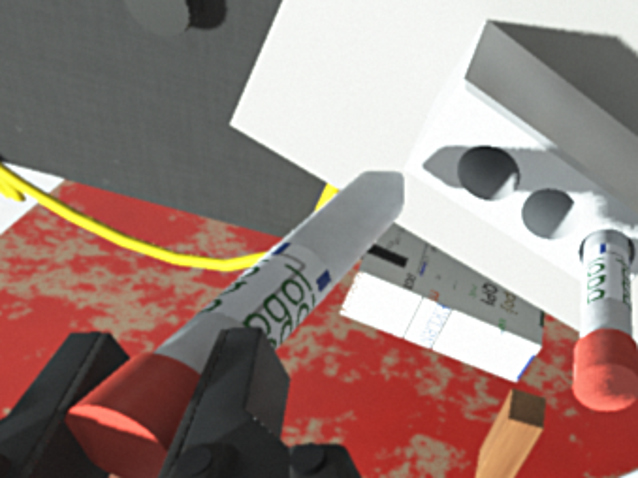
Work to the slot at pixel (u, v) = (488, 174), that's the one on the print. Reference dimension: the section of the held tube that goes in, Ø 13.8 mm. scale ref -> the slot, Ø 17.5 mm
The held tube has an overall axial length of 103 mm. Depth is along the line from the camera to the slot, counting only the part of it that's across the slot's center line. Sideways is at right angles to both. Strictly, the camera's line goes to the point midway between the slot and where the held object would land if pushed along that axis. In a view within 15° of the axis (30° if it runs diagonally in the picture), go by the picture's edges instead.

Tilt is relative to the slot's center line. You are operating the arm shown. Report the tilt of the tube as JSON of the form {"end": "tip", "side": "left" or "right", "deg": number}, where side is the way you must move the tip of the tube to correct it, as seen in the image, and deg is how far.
{"end": "tip", "side": "left", "deg": 11}
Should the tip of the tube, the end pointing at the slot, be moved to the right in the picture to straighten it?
No
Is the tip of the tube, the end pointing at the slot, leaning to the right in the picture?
Yes
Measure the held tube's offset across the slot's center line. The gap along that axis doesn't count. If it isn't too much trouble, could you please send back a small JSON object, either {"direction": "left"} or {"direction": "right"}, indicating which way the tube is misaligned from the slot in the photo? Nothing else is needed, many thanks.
{"direction": "left"}
